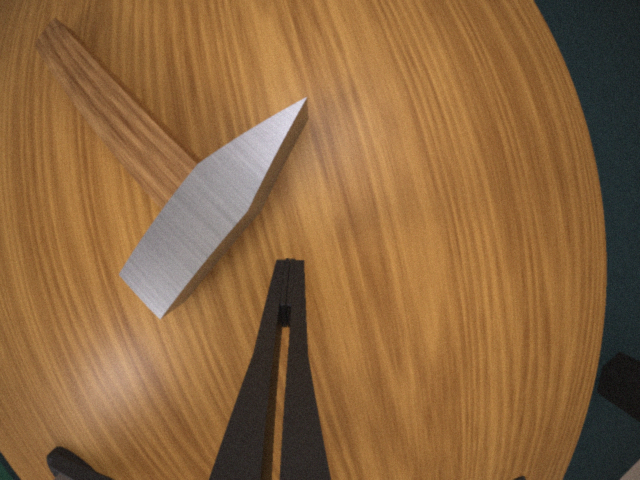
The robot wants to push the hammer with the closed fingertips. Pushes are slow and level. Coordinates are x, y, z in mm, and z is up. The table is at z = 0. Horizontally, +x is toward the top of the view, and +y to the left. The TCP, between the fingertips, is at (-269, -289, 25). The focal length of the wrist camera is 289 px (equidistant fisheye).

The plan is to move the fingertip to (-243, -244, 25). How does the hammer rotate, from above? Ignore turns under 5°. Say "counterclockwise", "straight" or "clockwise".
straight

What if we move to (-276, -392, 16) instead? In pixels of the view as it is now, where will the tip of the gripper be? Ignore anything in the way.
(485, 274)

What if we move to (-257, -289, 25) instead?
(290, 242)

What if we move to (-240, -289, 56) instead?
(283, 199)
